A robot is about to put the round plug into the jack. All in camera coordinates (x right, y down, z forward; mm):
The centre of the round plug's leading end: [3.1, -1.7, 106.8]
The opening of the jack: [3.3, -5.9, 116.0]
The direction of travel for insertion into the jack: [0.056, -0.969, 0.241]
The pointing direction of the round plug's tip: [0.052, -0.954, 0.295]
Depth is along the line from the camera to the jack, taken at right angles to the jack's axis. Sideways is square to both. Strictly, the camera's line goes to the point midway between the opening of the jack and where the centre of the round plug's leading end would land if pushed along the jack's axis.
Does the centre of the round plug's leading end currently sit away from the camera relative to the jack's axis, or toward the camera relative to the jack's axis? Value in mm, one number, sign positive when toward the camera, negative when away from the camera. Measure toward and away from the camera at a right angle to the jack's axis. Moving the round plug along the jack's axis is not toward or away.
7.9

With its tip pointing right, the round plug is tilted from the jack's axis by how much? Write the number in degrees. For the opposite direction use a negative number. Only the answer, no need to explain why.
0

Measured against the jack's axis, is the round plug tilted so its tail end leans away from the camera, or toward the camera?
Toward
